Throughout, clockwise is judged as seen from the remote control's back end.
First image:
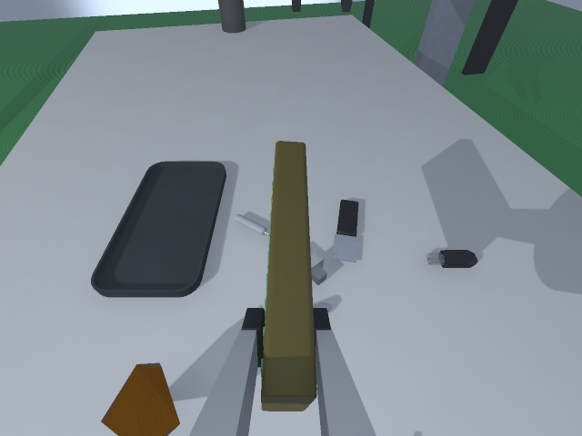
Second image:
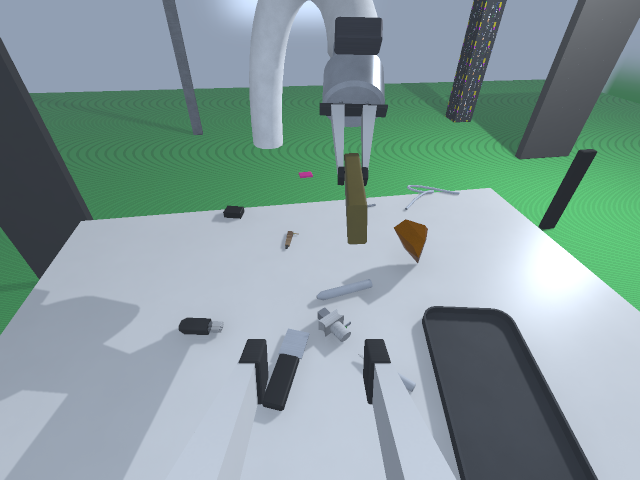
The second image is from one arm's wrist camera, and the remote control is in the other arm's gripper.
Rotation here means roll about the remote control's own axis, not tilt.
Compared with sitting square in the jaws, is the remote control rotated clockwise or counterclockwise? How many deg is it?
clockwise, 4°
